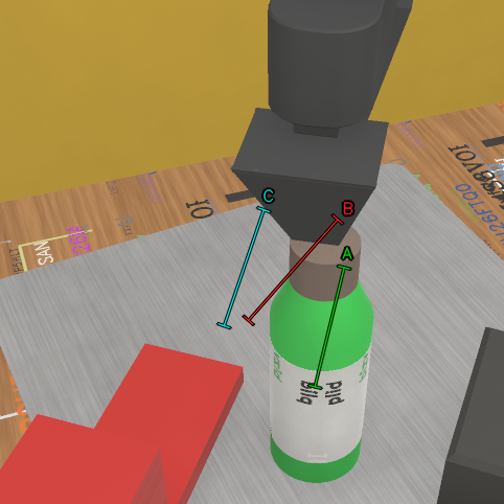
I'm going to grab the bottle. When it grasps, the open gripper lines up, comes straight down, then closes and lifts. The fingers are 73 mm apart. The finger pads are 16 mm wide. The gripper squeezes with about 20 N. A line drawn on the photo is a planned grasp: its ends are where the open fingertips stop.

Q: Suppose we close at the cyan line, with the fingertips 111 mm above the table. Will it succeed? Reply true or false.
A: false
